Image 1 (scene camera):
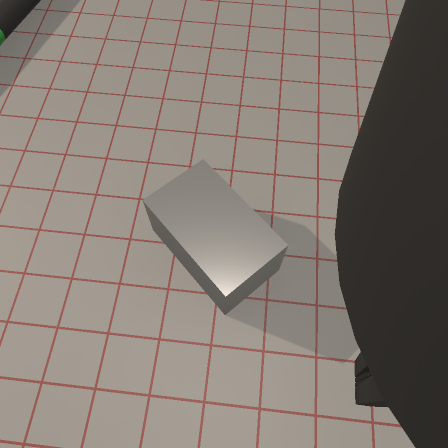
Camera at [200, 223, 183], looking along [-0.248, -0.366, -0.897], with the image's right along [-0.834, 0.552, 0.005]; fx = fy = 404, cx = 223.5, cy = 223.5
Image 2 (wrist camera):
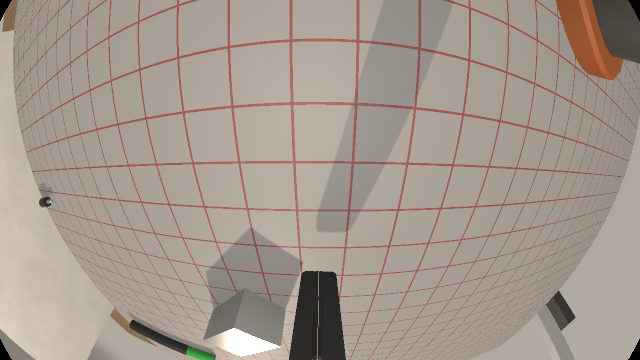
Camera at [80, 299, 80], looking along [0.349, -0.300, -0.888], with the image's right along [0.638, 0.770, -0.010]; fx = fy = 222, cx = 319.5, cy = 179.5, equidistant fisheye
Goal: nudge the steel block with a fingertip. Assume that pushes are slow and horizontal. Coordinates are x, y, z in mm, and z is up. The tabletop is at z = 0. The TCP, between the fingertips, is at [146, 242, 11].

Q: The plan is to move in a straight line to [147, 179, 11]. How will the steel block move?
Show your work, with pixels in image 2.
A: The push goes from [318, 274] to [244, 307].
In image 2, it goes mostly left.
The center of mass is at [242, 326]. Projected to the push's height, it's at [243, 322].
The push's line passes above the center of mass.
Pushing left, above the center of mass, turns it counterclockwise.
Answer: It slides, and turns counterclockwise by about 15° (seen from above).

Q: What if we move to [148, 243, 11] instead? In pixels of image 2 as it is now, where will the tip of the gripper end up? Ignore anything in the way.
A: [322, 276]

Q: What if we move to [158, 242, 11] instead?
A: [334, 285]

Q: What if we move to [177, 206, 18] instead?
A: [306, 325]

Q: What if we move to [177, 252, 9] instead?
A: [368, 288]

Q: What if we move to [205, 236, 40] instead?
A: [374, 356]

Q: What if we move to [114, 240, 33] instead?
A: [255, 278]
